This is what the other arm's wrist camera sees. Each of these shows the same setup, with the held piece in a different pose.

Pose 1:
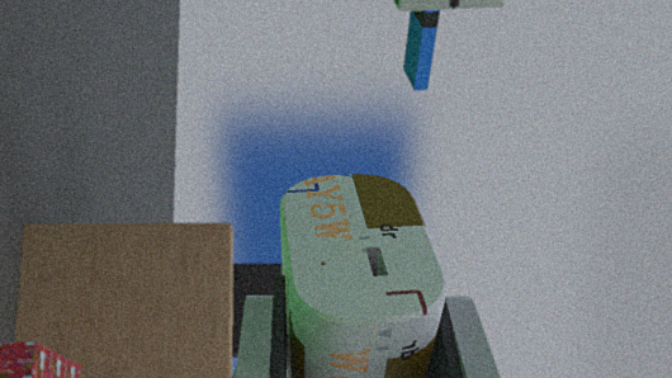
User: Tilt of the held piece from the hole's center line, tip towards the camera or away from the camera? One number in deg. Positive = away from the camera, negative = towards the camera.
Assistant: 0

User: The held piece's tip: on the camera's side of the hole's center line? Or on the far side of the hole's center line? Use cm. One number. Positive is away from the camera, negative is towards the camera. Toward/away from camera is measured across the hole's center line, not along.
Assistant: 0.3

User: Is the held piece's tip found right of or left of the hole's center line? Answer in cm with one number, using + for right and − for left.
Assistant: 0.2
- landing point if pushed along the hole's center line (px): [391, 248]

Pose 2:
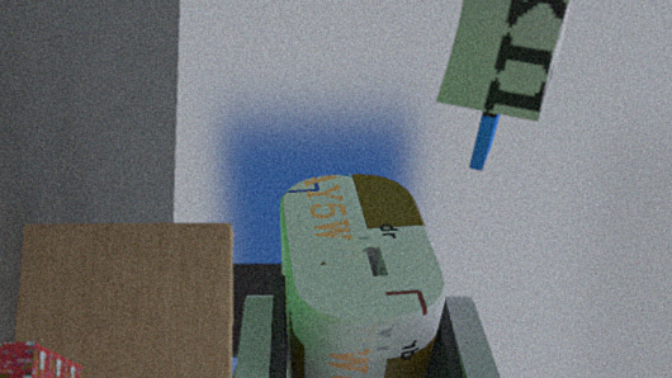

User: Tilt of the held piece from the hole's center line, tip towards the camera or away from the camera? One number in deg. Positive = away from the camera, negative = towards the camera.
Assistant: 3

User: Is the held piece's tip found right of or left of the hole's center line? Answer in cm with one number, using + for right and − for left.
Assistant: 0.9
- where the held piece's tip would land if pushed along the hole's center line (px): [452, 272]

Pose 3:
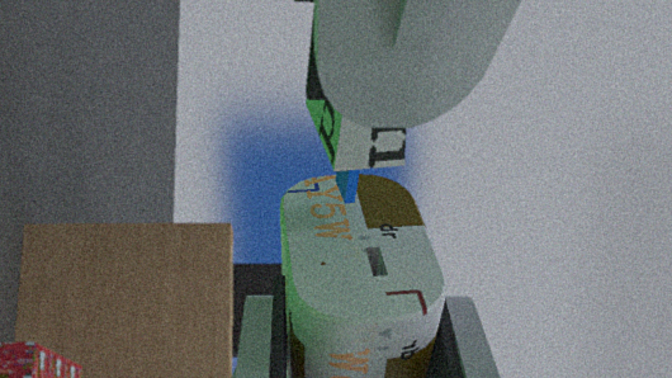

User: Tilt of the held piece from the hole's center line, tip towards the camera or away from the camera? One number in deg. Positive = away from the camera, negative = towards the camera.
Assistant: 3

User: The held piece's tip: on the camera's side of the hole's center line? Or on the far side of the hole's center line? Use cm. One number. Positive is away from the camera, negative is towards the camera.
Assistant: 1.0

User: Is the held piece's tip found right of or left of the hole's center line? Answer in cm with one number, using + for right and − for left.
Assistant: -0.5
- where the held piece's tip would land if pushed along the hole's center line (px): [343, 208]

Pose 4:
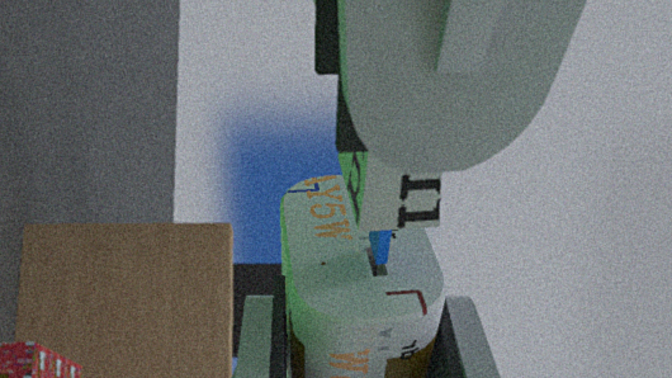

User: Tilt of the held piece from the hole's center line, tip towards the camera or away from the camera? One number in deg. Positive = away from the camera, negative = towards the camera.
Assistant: 0

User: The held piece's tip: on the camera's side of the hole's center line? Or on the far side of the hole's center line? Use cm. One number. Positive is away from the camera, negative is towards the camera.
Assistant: 0.0

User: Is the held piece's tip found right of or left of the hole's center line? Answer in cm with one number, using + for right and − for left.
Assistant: 0.0
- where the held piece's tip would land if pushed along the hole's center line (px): [376, 261]

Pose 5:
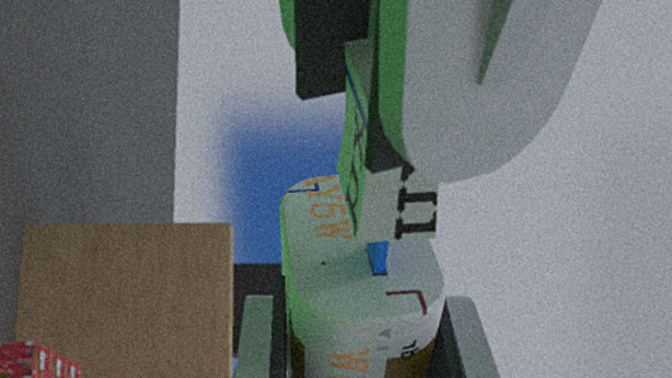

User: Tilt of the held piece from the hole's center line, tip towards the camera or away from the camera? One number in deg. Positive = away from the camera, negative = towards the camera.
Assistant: 0

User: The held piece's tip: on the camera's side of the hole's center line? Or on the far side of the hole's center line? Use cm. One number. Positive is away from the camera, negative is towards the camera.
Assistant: 0.0

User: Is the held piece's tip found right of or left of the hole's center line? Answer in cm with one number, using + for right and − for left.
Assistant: 0.0
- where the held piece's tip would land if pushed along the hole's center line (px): [375, 261]

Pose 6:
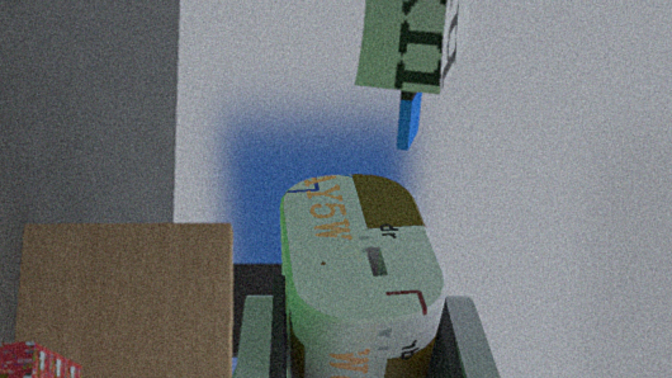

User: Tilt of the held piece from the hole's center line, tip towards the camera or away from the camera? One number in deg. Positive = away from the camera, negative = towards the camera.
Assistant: -1

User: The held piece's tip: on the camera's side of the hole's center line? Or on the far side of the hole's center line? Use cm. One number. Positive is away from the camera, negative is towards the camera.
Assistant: 0.7

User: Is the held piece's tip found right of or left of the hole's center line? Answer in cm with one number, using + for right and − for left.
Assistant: 0.2
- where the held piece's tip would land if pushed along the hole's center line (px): [395, 228]

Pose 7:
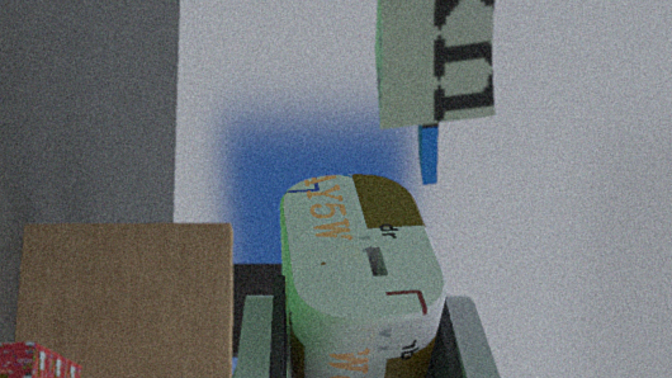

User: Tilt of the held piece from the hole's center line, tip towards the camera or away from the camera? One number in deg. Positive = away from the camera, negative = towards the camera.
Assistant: 2

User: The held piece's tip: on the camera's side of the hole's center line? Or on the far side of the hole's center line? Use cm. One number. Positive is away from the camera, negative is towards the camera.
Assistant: -0.6

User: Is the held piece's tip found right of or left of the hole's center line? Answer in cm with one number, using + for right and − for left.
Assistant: 0.4
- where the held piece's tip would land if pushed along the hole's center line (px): [405, 297]

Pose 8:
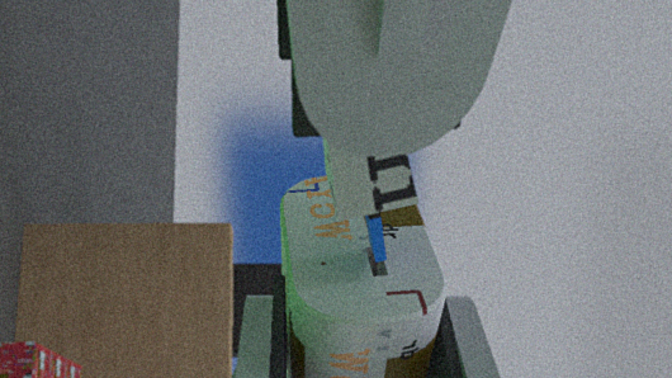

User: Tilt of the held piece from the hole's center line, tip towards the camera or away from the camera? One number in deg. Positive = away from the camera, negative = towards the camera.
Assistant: -8

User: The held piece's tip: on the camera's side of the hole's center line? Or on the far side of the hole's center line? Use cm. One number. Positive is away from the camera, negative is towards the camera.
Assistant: 0.0

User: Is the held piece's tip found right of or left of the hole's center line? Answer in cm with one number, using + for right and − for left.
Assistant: 0.0
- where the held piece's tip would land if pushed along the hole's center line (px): [377, 261]
